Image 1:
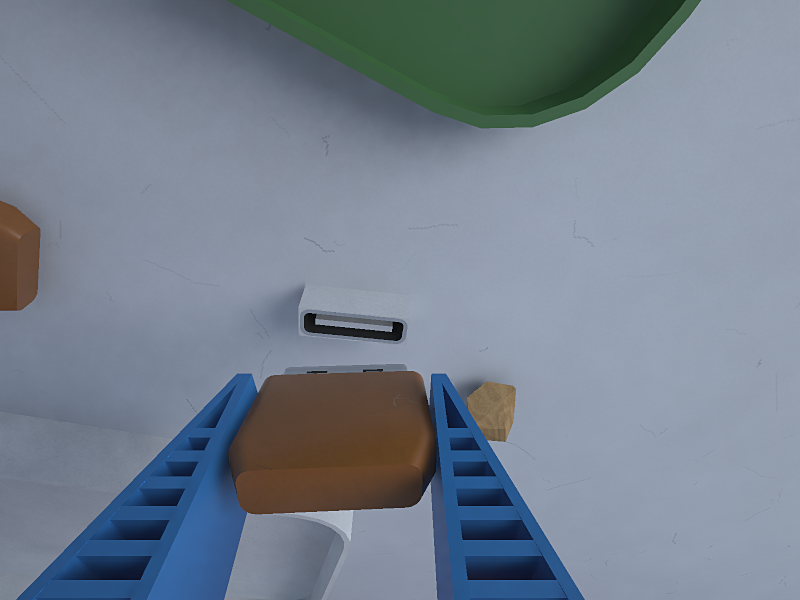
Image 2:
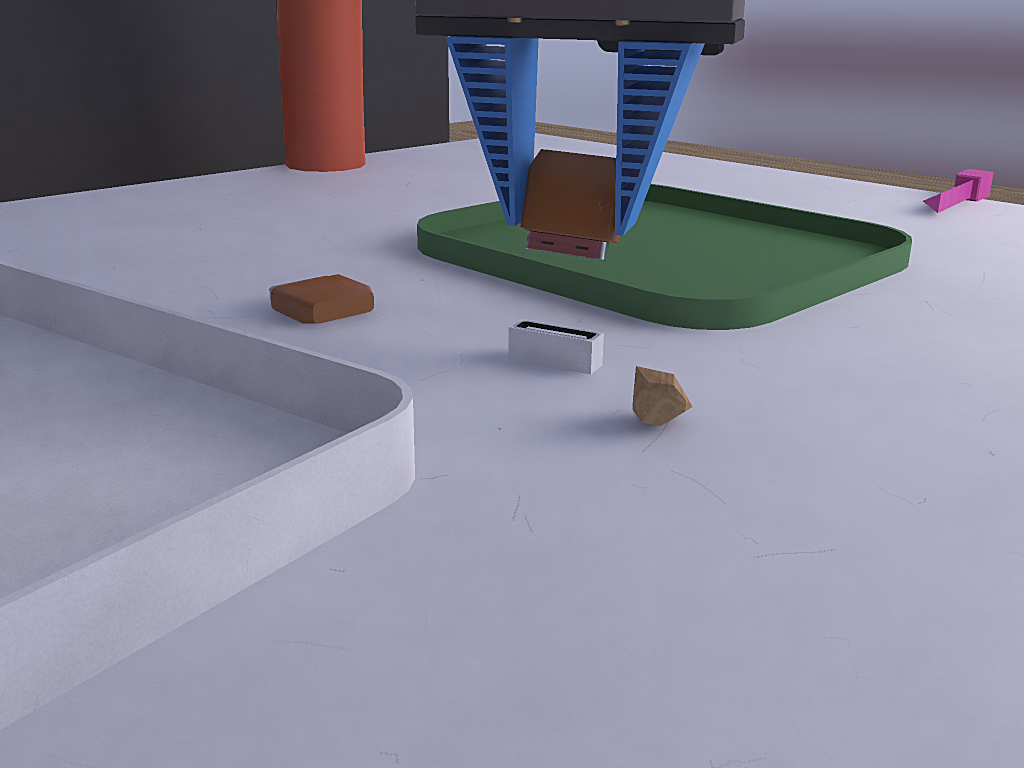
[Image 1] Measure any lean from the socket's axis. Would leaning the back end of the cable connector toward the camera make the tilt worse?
Yes

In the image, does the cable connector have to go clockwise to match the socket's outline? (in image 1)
Yes.

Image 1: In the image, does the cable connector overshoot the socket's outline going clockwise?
No.

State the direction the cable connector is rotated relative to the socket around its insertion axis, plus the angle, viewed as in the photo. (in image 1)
counterclockwise, 7°

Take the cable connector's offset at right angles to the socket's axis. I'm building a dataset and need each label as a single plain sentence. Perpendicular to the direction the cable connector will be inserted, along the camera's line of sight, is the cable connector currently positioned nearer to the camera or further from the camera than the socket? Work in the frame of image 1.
It is positioned nearer to the camera.

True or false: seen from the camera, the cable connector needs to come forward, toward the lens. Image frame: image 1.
False

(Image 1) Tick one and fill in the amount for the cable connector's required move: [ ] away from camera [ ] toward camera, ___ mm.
Away from camera, 5.8 mm
